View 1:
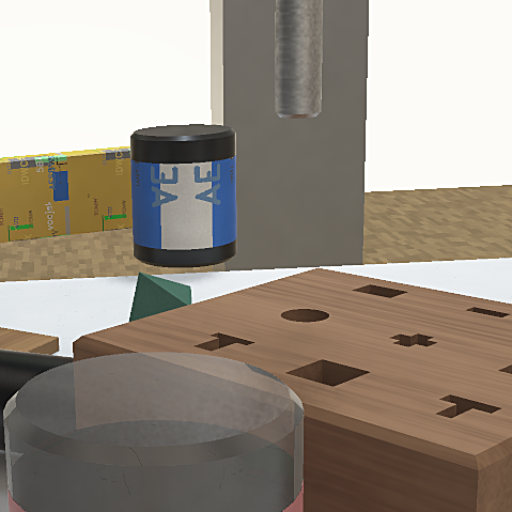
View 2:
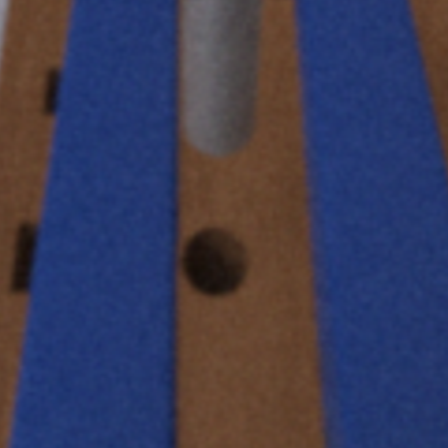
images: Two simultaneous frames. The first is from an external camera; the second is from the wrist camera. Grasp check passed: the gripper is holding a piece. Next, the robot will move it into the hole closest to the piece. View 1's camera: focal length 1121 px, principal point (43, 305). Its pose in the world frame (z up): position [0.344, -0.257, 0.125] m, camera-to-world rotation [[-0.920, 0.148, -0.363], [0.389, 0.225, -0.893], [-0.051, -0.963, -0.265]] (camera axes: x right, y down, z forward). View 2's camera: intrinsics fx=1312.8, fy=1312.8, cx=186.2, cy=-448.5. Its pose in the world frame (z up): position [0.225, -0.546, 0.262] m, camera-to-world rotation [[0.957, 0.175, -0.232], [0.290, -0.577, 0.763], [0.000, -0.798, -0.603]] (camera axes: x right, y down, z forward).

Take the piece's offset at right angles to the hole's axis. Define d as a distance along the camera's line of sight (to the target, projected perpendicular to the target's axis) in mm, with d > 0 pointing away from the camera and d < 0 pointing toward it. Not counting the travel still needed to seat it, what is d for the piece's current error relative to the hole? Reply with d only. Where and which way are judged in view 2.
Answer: -2.5
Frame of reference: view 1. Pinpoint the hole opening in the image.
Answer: (304, 315)
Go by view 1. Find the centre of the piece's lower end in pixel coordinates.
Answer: (298, 116)
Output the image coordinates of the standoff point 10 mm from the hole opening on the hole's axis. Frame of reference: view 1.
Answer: (305, 271)
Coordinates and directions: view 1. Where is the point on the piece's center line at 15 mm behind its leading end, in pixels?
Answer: (298, 43)
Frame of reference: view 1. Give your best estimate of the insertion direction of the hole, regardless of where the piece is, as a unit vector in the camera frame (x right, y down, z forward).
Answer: [0.05, 0.96, 0.26]
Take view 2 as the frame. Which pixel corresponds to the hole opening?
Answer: (215, 261)
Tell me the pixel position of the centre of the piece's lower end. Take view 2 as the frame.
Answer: (219, 125)
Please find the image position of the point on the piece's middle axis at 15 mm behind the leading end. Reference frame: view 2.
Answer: (220, 60)
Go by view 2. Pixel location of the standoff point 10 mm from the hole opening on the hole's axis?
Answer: (215, 229)
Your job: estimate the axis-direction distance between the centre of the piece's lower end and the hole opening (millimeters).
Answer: 43.3
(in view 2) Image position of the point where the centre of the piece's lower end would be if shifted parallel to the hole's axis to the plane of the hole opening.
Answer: (214, 277)
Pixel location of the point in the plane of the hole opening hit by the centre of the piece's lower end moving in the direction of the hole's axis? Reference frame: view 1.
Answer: (296, 313)
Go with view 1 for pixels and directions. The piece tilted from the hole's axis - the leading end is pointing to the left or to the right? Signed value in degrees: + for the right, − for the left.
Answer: 0.0
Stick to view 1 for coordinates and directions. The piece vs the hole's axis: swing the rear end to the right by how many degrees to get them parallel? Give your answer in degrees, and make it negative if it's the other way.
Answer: 0.0
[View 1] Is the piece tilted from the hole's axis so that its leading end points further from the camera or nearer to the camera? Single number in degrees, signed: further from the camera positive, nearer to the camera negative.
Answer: 0.0
